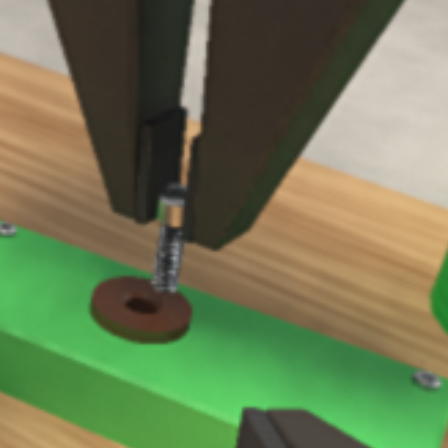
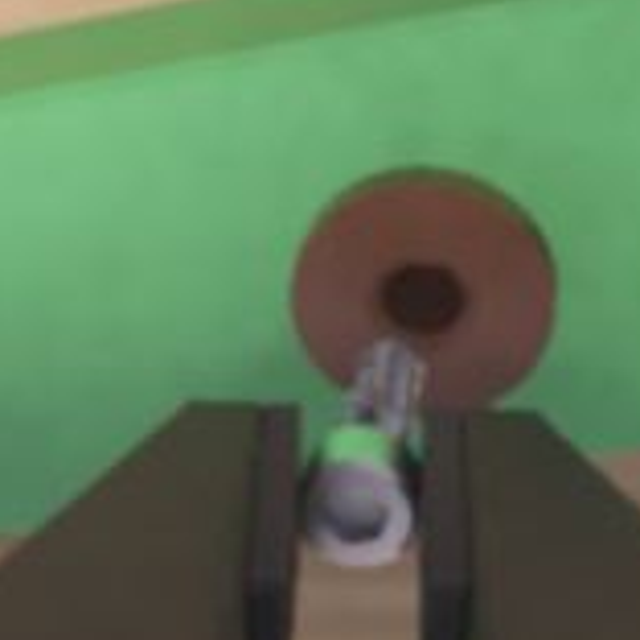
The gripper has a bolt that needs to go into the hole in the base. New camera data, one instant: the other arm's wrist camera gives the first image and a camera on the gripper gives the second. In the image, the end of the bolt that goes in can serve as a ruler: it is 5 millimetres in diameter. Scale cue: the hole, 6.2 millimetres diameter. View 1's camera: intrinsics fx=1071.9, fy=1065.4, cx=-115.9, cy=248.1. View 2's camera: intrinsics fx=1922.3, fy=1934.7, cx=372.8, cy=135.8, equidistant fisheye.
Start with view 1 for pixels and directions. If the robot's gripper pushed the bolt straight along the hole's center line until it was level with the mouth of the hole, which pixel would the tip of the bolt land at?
(160, 301)

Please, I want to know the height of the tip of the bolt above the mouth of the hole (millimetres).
3.8 mm

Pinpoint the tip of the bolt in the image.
(164, 285)

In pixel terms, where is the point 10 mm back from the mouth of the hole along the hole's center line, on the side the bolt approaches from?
(151, 259)

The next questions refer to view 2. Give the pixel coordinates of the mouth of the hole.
(422, 305)

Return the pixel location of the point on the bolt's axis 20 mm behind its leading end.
(357, 507)

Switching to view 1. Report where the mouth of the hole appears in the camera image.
(141, 302)

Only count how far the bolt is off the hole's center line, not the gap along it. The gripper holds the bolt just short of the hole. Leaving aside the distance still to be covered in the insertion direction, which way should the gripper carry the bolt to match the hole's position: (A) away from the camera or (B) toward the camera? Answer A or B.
B

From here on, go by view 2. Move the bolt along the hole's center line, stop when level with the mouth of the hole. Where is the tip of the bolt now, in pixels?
(393, 342)

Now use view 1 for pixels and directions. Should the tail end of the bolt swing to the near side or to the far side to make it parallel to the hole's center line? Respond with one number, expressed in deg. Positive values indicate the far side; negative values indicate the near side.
6

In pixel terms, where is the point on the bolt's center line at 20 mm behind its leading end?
(178, 199)

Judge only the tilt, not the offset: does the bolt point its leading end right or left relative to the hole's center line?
Right

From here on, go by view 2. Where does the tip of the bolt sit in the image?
(388, 369)

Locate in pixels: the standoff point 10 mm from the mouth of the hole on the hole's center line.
(410, 379)

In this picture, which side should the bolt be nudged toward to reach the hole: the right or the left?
It should be nudged toward the right.
